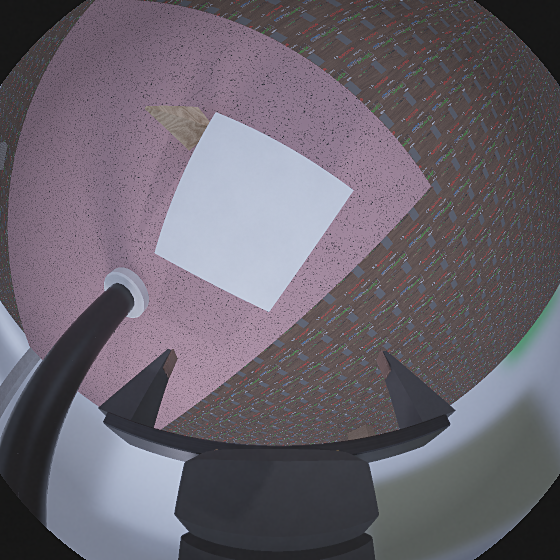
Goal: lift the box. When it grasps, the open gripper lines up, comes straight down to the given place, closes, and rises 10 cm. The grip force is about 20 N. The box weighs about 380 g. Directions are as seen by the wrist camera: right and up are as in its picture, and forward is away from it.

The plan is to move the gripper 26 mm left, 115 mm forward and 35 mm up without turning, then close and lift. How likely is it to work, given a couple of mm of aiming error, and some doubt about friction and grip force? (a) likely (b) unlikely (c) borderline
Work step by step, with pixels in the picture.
Open fingertips: (202, 284) and (305, 285)
Their height above the table: 70 mm
Way in: clear.
The fingers overlap it by 25 mm from their tips.
They meet a corner or a slope.
That's too steep for friction to hold.
Answer: b

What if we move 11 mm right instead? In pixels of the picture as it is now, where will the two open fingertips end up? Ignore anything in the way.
(194, 355) and (395, 353)

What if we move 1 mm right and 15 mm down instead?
(180, 378) and (376, 379)

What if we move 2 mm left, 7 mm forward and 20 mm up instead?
(175, 314) and (372, 317)

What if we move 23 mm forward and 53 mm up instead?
(189, 258) and (365, 260)

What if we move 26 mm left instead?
(138, 348) and (332, 359)

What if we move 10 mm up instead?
(174, 336) and (379, 338)

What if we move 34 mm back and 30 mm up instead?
(131, 305) and (421, 308)

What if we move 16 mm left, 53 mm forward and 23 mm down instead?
(190, 357) and (327, 361)
